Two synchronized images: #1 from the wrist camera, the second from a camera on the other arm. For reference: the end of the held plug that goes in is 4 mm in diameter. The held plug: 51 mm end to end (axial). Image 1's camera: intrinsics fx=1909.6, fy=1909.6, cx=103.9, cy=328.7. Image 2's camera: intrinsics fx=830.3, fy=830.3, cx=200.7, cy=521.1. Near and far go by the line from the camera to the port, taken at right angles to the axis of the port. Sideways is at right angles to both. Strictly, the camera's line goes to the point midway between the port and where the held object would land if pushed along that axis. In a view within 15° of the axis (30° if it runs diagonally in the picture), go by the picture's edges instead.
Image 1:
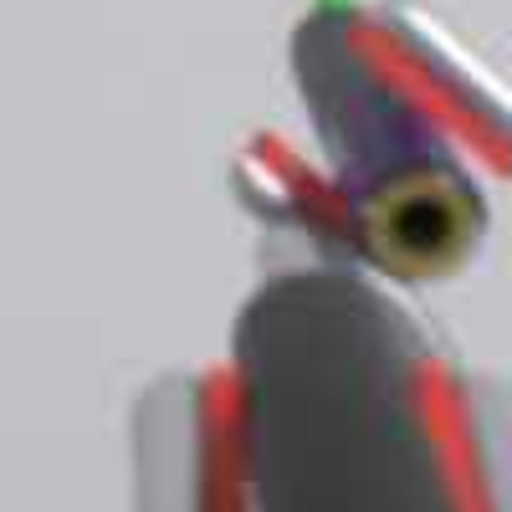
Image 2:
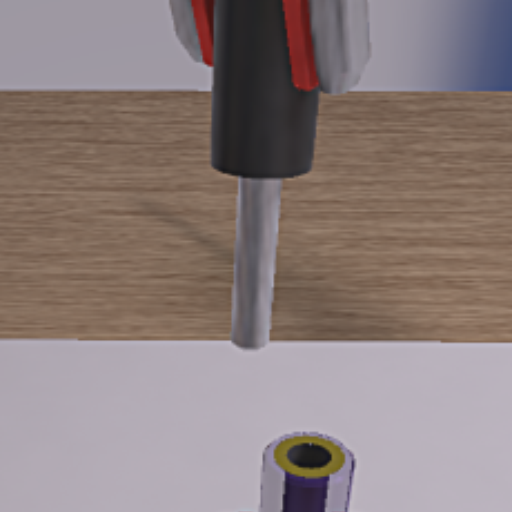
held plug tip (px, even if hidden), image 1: x=283, y=251
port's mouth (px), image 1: x=421, y=226
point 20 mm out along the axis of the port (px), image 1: x=472, y=332
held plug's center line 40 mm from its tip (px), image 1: x=355, y=511
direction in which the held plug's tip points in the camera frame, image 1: [0.00, -0.34, 0.94]
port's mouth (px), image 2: x=309, y=456
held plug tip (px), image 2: x=249, y=344
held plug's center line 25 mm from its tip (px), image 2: x=266, y=78
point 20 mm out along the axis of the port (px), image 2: x=328, y=269
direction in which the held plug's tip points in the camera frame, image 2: [-0.02, 0.78, 0.62]
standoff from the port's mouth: 8.1 mm
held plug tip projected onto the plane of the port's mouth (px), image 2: x=246, y=410
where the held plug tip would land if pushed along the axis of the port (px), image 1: x=273, y=212

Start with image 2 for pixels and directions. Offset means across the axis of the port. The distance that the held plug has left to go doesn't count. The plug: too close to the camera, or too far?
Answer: Too far

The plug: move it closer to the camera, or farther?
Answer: Closer

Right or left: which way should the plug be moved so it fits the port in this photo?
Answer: right

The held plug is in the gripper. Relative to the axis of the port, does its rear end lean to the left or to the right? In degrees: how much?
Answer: right, 1°

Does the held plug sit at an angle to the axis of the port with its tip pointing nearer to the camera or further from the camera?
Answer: nearer

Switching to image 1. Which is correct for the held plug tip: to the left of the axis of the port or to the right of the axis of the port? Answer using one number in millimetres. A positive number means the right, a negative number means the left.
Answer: -9.3
